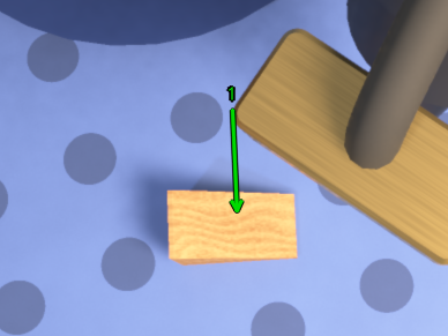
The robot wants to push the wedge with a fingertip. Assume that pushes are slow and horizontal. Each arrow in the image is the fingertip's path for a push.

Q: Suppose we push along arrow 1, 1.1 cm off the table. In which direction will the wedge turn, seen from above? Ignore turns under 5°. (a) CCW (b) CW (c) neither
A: b
